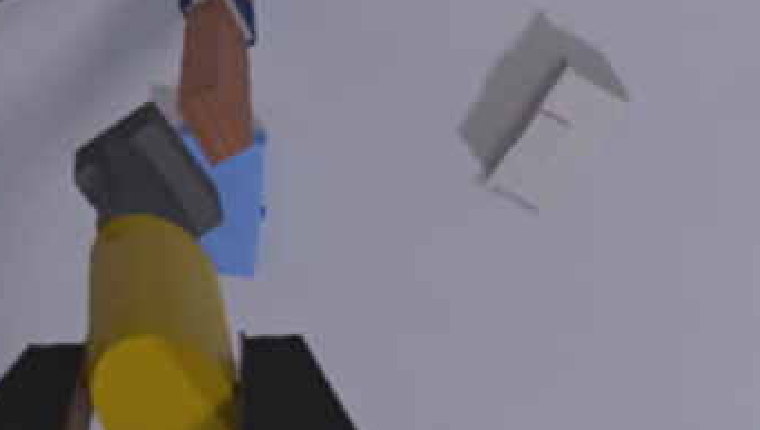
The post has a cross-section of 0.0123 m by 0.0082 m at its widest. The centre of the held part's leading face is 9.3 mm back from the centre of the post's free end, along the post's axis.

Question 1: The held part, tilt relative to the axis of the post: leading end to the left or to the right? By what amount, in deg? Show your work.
Leading end at (147, 172)
50 mm back along its center line: (157, 297)
If it were straight, that would be at (127, 313)
The difference has a component of 28.9 px to the right
At about 7.56 px/mm, that's 28.9 / 7.56 = 3.8 mm
Its back end leans asin(3.8 / 50) = 4° that way, so its leading end points to the left
Answer: Left, 4°
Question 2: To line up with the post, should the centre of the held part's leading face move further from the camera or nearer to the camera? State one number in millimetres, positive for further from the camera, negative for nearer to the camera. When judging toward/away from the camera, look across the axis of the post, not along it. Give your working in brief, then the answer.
Leading end at (147, 172), post at (215, 127)
Gap along the axis ≈ 9.3 mm
Pushed straight on, it lands at (150, 152)
Its miss has a component of 30.5 px further from the camera
Scale that way ≈ 5.48 px/mm
Offset = 30.5 / 5.48 = 5.6 mm
Answer: -5.6
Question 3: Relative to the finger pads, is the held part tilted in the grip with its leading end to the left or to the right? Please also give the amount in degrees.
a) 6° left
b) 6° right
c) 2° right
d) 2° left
a
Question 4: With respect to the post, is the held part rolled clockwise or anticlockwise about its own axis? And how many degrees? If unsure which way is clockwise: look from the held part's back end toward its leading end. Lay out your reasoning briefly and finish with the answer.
Across its leading end, its midline runs from (107, 198) to (186, 145)
Matched to the post, that would run from (105, 195) to (189, 149)
So it's rolled about 5° anticlockwise
Answer: Anticlockwise, 5°
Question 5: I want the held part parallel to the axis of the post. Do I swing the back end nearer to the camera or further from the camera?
Further
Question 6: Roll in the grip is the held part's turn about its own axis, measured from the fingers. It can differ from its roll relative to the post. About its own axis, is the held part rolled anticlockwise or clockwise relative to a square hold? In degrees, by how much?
Anticlockwise, 31°
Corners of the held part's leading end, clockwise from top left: (71, 152), (151, 97), (220, 192), (143, 244)
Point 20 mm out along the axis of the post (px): (213, 171)
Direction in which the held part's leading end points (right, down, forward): [-0.11, -0.39, 0.91]
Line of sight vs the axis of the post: 20°
